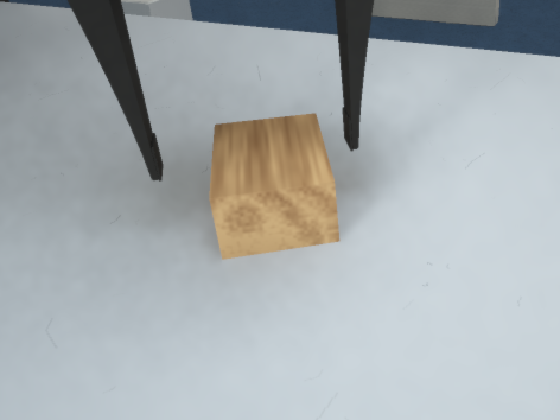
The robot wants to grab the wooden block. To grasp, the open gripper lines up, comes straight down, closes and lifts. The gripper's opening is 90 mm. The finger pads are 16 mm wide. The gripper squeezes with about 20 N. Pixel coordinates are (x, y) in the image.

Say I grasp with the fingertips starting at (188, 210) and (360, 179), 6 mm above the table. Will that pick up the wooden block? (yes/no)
yes
